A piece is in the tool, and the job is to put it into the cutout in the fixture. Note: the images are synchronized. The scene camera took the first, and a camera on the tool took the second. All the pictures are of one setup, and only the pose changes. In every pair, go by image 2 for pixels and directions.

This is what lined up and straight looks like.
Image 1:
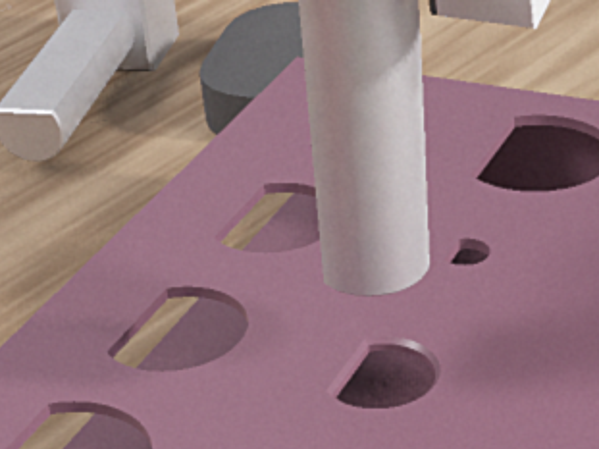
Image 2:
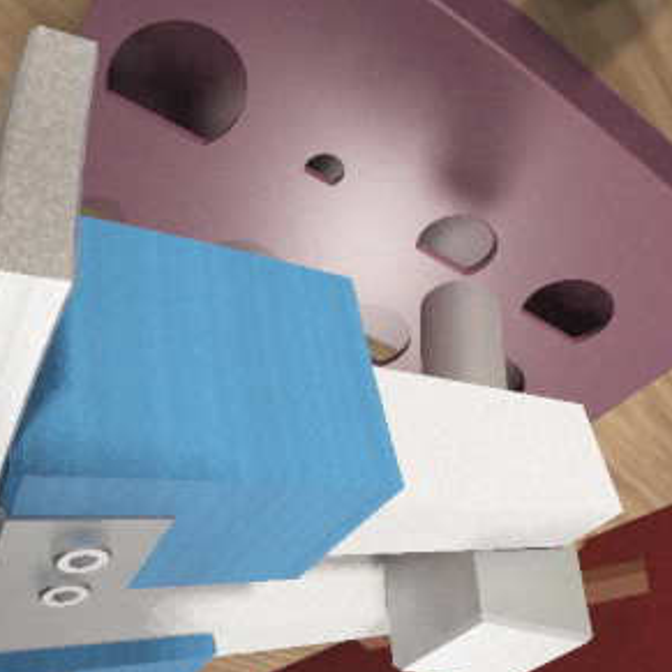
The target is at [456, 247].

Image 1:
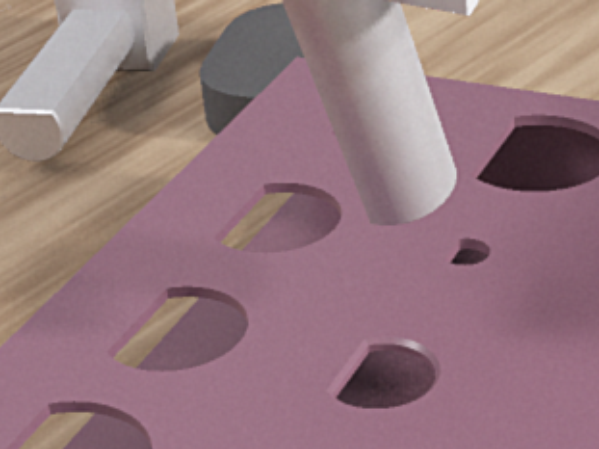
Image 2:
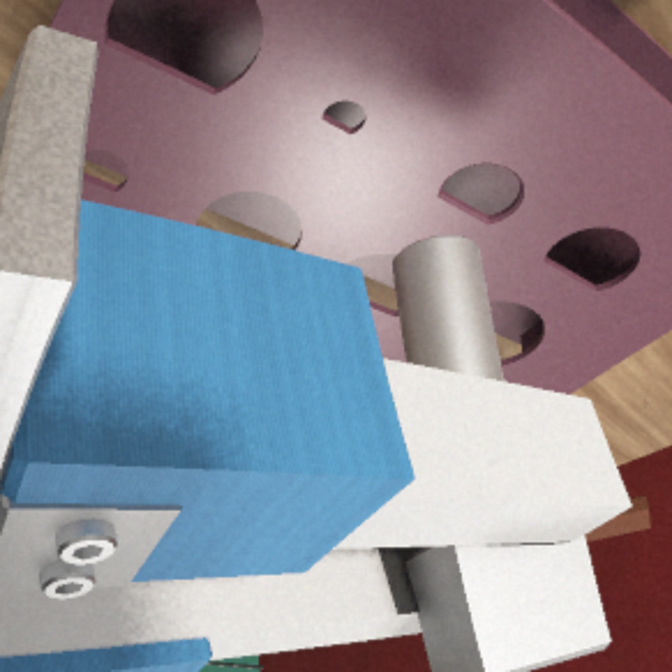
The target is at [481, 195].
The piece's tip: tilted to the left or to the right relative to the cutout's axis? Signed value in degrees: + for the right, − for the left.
-4.2

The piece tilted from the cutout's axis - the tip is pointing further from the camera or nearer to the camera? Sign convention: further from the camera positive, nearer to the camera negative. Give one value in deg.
-16.3
